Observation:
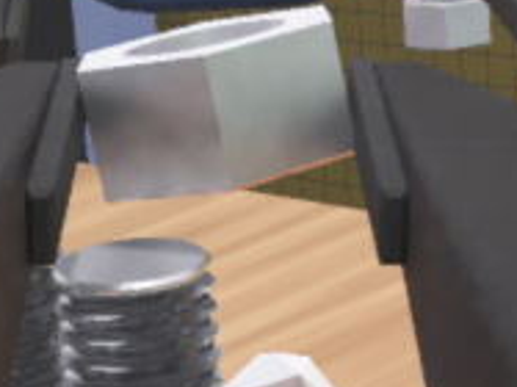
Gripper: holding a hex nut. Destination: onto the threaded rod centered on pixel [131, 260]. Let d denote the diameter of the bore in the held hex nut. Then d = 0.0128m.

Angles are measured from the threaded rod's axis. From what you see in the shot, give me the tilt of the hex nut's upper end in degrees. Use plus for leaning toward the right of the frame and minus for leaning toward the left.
-7°
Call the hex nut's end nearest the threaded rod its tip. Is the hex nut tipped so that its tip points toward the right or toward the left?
Its tip points toward the right.
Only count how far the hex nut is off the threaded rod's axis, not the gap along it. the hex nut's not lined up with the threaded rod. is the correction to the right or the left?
to the left
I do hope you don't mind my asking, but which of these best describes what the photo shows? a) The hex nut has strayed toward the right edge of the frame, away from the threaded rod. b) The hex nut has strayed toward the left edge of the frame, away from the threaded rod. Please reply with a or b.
a
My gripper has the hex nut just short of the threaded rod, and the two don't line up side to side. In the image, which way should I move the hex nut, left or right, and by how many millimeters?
Left, 8 mm
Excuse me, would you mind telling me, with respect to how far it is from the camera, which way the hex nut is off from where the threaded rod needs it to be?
Too far from the camera
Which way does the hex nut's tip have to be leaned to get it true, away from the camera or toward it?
Away
